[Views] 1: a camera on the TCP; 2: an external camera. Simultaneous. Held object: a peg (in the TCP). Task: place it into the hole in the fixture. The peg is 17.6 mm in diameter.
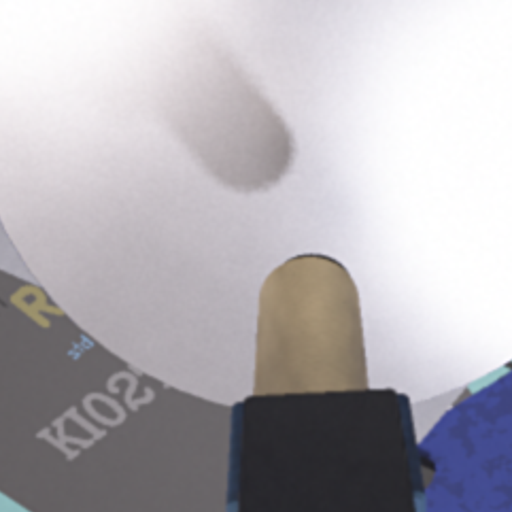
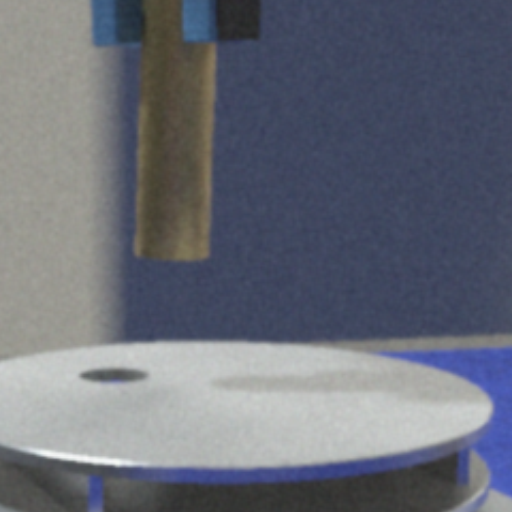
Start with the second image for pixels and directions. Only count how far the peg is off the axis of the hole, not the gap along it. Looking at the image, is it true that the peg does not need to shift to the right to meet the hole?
Yes
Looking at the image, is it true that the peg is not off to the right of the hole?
No
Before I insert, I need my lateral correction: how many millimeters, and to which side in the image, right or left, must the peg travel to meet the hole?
14 mm, left
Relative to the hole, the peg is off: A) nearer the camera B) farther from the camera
A
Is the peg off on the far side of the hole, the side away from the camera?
No
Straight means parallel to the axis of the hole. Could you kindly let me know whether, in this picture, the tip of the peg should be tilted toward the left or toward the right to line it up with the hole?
The tip should be tilted toward the right.
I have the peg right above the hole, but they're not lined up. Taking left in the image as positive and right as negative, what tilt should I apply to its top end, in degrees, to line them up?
2°
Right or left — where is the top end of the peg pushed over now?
It is pushed over to the right.
